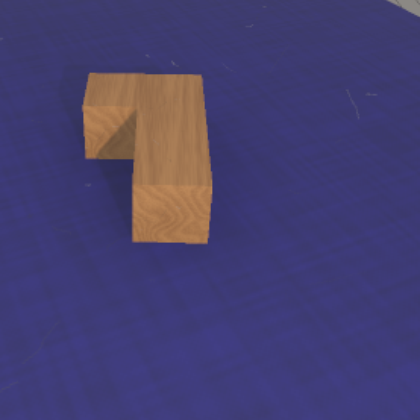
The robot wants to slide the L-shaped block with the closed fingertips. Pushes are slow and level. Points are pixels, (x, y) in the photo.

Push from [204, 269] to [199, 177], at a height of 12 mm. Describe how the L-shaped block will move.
It slides, and turns counterclockwise by about 15° (seen from above).
